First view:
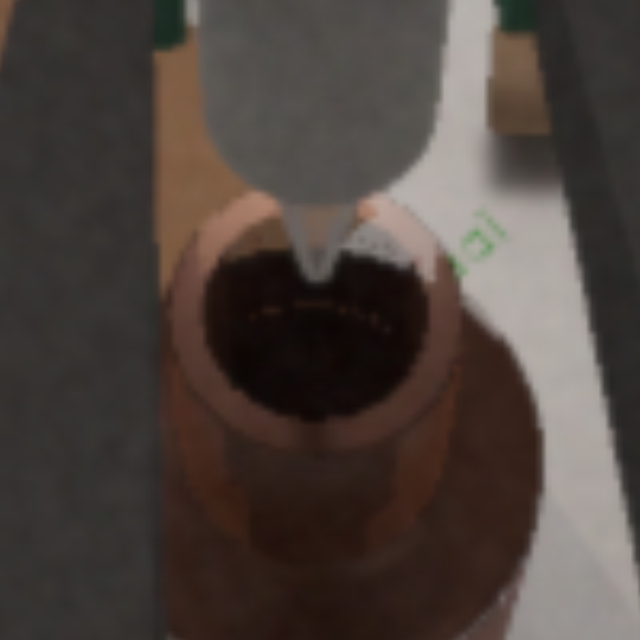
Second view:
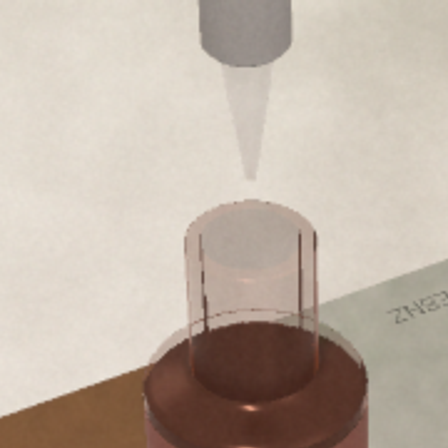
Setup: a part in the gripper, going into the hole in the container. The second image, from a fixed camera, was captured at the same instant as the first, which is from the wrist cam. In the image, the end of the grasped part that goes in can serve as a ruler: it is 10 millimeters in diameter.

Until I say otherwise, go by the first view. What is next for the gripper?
It's lined up and straight, so slide it straight in.
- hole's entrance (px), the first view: (315, 311)
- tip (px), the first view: (316, 269)
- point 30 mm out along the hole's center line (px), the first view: (319, 143)
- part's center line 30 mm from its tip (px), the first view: (320, 80)
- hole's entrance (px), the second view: (250, 239)
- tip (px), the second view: (250, 177)
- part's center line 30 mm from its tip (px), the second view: (245, 26)
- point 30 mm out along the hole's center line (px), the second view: (245, 93)
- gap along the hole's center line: 12 mm
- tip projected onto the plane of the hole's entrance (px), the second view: (252, 233)
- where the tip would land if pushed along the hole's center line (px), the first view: (315, 330)
